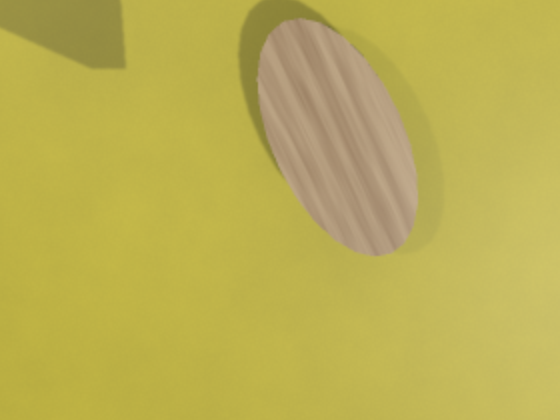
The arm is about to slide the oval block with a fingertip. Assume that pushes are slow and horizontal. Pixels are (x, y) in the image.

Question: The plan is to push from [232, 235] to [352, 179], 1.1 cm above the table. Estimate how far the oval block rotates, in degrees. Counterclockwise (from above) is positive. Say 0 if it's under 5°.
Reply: 30
